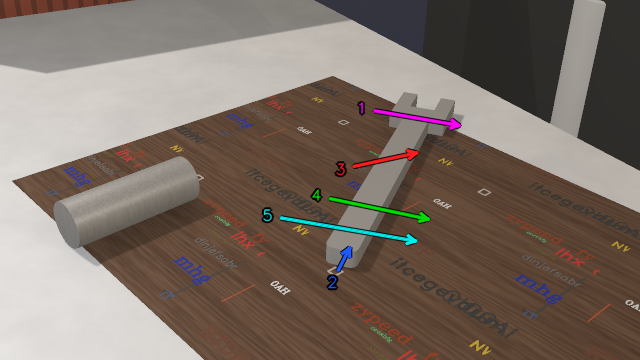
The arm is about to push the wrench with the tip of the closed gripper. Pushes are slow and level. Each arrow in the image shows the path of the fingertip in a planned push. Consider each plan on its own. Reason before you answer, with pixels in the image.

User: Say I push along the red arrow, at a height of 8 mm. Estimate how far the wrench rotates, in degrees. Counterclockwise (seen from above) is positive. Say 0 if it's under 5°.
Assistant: Center of mass: (395, 159)
Path: (354, 166) to (416, 152)
Looking along the push, its line passes 2 mm left of the center of mass.
That leaves almost no lever to turn it.
Answer: 0

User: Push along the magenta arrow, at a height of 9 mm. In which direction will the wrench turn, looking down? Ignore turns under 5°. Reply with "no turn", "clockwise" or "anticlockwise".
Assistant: Center of mass: (395, 159)
Path: (375, 110) to (459, 125)
Looking along the push, its line passes 83 mm left of the center of mass.
Pushing on the left turns it clockwise.
Answer: clockwise
